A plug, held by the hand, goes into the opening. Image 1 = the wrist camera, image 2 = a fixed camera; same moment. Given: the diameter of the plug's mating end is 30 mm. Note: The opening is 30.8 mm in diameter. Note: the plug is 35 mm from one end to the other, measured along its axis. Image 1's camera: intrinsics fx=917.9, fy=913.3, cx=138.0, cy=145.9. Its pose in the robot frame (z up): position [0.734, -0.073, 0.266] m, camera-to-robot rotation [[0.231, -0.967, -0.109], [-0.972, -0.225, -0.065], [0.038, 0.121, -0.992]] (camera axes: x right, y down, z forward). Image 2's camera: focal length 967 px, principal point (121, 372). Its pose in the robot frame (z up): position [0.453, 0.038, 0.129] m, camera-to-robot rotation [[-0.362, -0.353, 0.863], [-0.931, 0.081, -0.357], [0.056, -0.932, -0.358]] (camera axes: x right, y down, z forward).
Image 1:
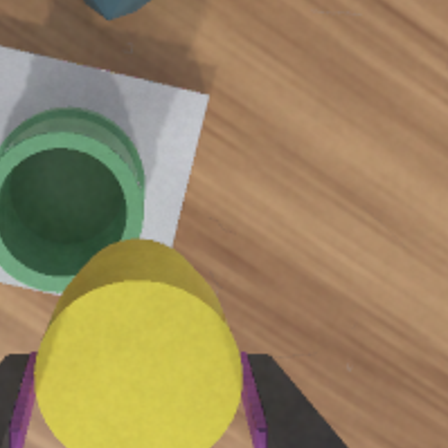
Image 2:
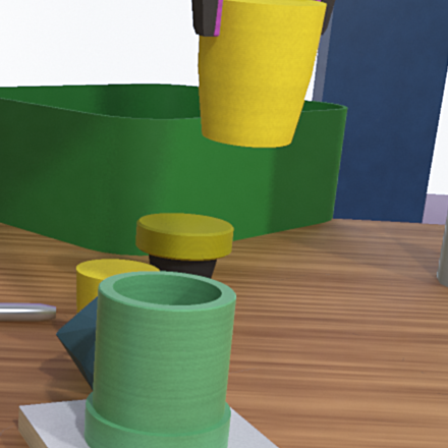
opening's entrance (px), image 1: (61, 213)
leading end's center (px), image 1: (138, 299)
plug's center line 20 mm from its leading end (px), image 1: (138, 341)
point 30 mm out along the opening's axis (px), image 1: (54, 241)
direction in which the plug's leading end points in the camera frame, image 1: [0.00, -0.19, 0.98]
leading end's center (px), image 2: (246, 136)
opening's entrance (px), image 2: (167, 289)
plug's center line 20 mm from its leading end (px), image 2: (255, 59)
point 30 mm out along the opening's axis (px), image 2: (175, 182)
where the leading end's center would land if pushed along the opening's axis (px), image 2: (231, 290)
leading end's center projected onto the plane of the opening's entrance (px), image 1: (131, 247)
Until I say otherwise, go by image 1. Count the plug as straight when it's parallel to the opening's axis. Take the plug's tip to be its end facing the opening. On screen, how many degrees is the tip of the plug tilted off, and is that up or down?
4°, up
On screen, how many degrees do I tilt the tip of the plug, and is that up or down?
4°, down
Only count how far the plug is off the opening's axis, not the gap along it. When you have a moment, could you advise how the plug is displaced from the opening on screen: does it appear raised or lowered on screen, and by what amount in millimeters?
Lowered, 8.4 mm
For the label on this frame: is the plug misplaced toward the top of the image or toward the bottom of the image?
Bottom
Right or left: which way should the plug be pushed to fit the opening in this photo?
It should be pushed to the left.
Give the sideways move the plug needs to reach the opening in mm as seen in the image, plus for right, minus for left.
-16.4 mm
